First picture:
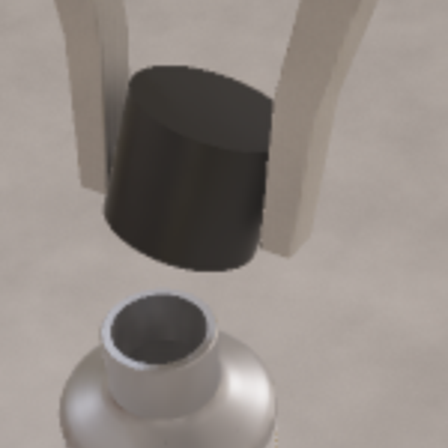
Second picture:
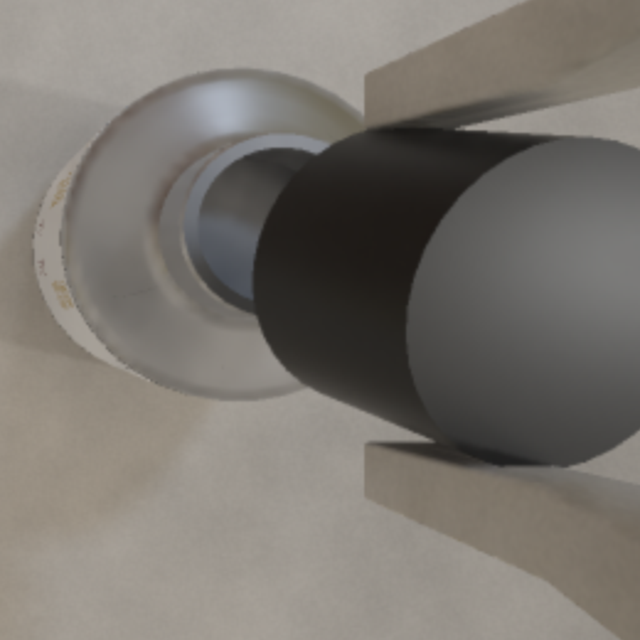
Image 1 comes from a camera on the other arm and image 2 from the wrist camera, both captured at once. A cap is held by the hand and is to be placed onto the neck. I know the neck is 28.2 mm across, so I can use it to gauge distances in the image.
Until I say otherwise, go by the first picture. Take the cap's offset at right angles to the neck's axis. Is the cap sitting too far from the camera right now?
No
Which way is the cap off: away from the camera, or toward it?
toward
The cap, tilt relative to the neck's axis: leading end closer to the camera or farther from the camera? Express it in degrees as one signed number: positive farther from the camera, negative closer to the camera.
-9
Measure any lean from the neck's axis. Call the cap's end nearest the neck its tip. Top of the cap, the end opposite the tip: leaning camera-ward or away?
Away
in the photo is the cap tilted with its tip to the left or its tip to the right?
left
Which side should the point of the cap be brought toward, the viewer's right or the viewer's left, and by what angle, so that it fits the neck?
The viewer's right, 19°
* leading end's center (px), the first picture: [180, 226]
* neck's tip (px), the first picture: [158, 328]
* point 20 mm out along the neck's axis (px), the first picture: [151, 262]
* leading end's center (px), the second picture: [380, 266]
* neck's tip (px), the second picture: [280, 225]
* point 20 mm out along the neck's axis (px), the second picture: [326, 217]
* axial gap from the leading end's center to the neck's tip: 29.6 mm
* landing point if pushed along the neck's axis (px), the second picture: [303, 271]
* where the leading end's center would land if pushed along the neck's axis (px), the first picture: [189, 329]
